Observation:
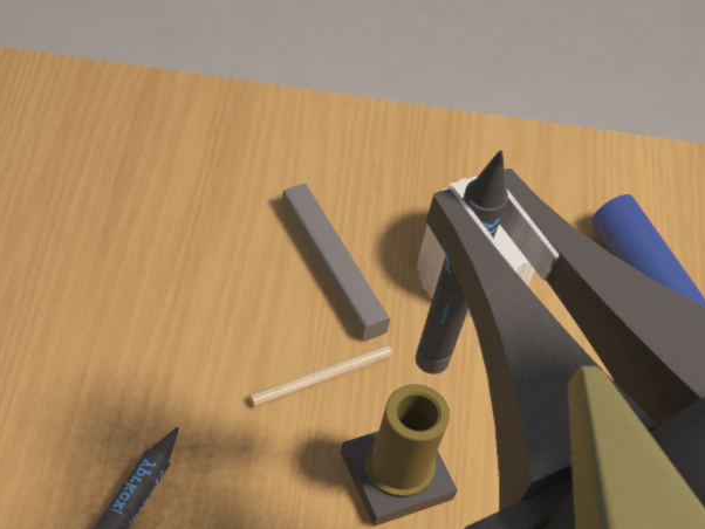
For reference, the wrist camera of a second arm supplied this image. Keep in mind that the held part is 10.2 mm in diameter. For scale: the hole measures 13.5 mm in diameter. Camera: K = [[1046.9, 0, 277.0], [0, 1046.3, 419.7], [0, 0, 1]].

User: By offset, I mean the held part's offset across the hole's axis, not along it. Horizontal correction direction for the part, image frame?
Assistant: right
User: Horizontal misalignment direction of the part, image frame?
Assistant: left
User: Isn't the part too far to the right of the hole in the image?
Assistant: No
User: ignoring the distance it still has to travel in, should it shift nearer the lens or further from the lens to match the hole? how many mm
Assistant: further from the lens, 1 mm
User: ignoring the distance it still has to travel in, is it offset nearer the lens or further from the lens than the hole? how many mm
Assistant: nearer the lens, 1 mm
